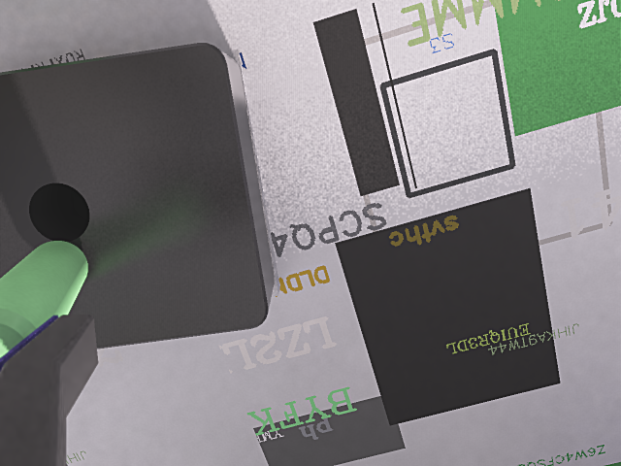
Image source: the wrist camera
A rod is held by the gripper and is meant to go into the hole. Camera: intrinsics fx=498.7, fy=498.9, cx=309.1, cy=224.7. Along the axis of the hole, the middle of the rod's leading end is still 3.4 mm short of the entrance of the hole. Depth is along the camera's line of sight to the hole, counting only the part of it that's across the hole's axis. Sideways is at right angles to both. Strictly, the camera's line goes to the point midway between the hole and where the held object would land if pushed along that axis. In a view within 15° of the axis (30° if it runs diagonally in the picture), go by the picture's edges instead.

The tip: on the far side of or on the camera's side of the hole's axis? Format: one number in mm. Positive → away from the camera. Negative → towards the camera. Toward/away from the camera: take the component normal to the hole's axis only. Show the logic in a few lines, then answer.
Tip at [58, 266], hole at [59, 213]
Gap along the axis ≈ 3.4 mm
Pushed straight in, it lands at [64, 263]
Its miss has a component of 22.1 px away from the camera
Scale that way ≈ 3.5 px/mm
Offset = 22.1 / 3.5 = 6.3 mm
Answer: 6.3
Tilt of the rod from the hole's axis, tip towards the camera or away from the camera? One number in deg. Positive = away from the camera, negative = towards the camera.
18
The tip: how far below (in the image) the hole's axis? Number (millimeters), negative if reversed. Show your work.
Tip at [58, 266], hole at [59, 213]
Gap along the axis ≈ 3.4 mm
Pushed straight in, it lands at [64, 263]
Its miss has a component of 47.2 px down in the image
Scale that way ≈ 3.78 px/mm
Offset = 47.2 / 3.78 = 12.5 mm
Answer: 12.5
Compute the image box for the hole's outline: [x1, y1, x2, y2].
[29, 183, 89, 242]
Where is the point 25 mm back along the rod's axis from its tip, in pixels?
[40, 290]
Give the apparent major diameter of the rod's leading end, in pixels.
47 px
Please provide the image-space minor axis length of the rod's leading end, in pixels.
41 px
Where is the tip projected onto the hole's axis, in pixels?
[53, 215]
